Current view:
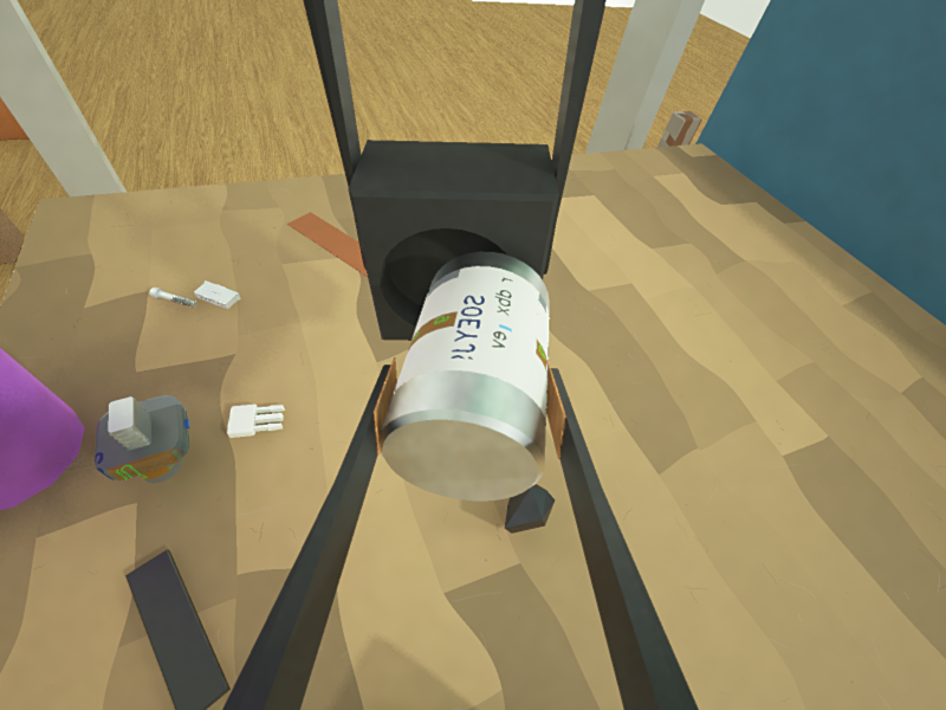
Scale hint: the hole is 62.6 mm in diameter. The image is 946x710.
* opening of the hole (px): [449, 288]
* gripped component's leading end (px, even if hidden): [489, 300]
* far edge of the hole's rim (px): [450, 334]
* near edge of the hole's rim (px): [448, 228]
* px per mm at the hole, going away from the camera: 1.7
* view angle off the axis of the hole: 42 degrees
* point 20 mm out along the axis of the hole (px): [447, 320]
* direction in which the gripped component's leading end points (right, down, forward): [0.14, -0.72, 0.68]
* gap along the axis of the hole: 5.6 mm
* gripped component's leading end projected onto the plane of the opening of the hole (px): [488, 292]
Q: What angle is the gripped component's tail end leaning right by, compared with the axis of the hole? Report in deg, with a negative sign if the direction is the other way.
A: -7
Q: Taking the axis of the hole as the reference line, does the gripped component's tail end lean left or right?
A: left
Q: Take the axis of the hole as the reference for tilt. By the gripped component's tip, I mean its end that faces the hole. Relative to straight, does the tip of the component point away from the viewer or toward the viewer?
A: away
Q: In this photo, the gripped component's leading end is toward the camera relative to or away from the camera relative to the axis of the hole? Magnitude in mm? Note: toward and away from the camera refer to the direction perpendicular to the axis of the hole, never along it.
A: 1.7 mm away
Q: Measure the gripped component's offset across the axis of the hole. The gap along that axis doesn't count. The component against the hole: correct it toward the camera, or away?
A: toward the camera
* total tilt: 8 degrees
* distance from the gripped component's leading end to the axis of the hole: 18.0 mm
